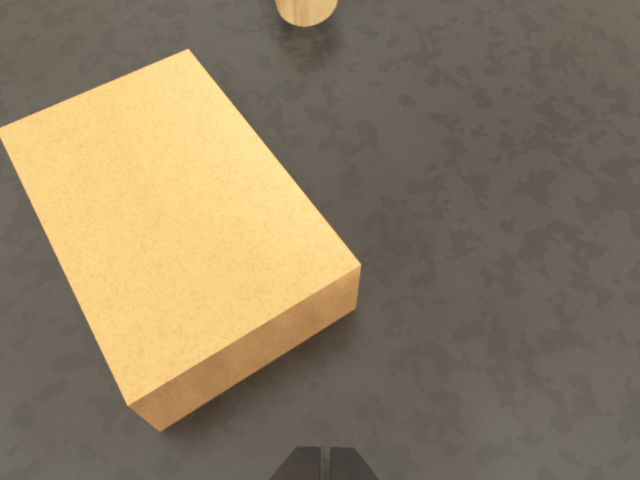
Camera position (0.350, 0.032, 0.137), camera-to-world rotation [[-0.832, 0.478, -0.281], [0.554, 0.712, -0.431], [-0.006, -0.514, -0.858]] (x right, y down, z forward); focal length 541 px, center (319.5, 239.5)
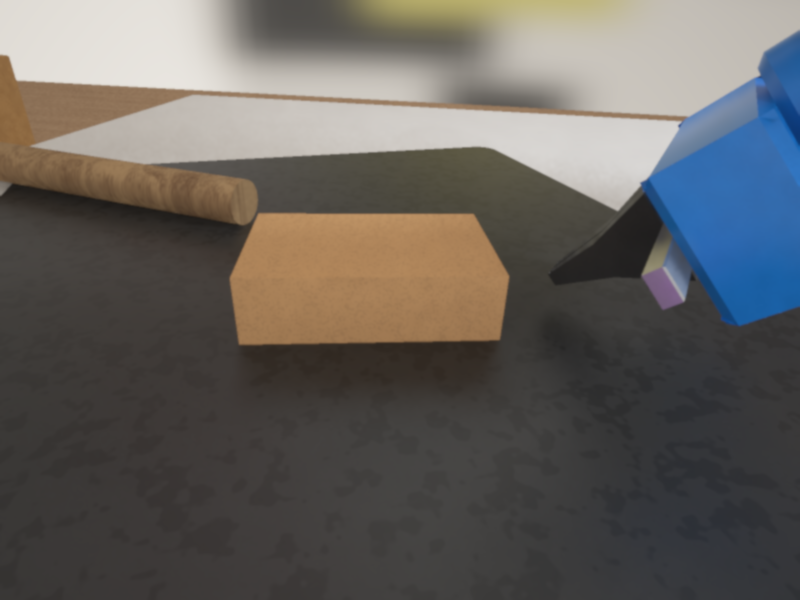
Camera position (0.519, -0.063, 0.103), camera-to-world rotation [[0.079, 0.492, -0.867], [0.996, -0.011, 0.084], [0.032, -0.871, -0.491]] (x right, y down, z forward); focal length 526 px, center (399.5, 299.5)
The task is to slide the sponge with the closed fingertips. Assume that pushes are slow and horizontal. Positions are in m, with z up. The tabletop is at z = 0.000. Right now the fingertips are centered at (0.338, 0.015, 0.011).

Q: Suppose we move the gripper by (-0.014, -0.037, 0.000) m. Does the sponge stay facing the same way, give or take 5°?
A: No
